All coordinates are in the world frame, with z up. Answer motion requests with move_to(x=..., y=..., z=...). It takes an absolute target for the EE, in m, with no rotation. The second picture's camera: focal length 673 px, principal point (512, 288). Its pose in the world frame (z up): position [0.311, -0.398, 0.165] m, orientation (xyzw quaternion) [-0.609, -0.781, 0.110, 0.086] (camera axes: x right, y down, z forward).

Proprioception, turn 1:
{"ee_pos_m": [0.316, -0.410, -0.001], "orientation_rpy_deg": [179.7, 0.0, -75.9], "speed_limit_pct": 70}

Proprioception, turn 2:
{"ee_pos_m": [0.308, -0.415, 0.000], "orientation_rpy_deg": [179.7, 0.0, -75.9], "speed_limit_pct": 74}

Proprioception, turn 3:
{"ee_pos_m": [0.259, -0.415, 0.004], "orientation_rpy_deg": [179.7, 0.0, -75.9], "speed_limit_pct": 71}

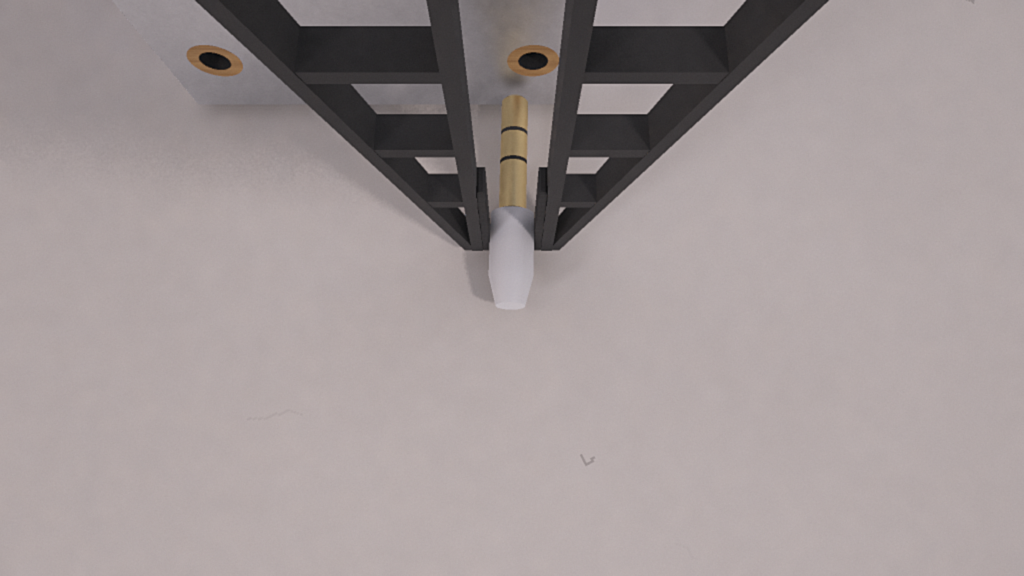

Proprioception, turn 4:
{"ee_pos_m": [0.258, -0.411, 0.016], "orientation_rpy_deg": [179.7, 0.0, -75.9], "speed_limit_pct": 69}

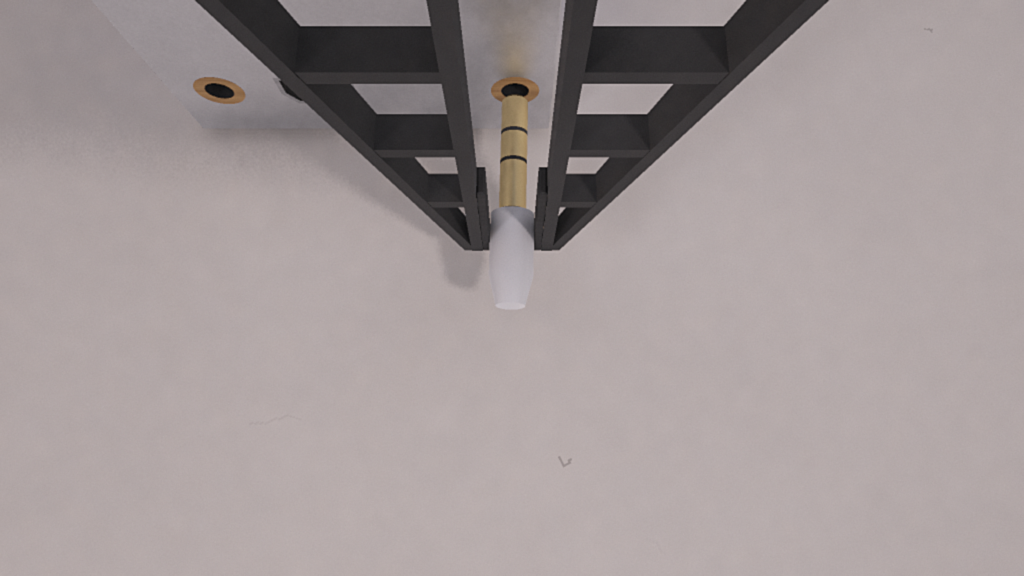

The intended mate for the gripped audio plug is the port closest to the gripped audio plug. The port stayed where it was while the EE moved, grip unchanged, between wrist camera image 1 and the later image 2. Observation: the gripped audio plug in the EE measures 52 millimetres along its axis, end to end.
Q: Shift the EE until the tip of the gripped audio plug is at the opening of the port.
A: move_to(x=0.256, y=-0.412, z=0.016)

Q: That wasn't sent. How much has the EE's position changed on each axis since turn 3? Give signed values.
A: [-0.001, 0.004, 0.012]
